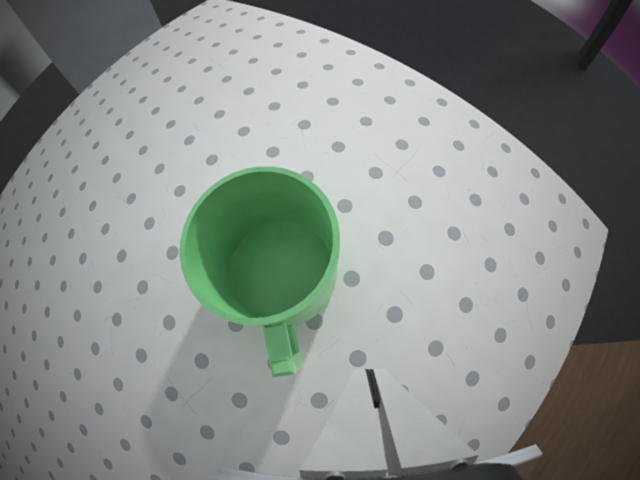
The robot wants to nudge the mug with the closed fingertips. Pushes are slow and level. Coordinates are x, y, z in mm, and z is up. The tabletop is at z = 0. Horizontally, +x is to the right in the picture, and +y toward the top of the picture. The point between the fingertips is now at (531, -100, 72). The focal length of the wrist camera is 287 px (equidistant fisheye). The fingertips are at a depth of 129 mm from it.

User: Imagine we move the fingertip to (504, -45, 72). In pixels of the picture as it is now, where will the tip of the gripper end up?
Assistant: (313, 265)

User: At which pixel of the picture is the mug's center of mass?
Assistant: (273, 269)

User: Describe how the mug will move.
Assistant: It slides, and turns counterclockwise by about 10° (seen from above).

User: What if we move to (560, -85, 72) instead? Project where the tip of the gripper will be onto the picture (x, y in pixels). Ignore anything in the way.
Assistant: (423, 338)

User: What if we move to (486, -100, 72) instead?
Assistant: (277, 372)

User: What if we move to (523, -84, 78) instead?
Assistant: (352, 341)

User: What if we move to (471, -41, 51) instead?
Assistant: (260, 265)

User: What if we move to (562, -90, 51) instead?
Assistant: (416, 345)

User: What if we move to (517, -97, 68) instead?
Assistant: (339, 364)

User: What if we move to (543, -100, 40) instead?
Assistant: (380, 364)
